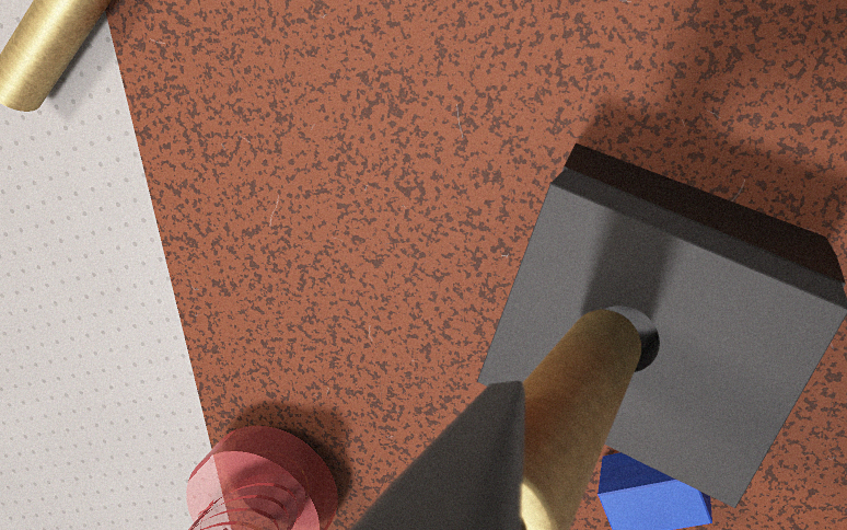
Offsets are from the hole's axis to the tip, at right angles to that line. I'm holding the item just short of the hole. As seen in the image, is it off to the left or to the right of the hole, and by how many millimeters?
To the left, 3.9 mm
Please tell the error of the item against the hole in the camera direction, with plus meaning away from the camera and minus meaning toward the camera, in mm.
-1.5 mm
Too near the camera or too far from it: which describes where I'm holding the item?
Too near the camera.
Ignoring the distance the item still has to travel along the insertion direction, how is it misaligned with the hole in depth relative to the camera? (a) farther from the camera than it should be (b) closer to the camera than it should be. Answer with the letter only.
b
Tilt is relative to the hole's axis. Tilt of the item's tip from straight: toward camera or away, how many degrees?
Away, 11°
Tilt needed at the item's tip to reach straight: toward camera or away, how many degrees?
Toward, 11°
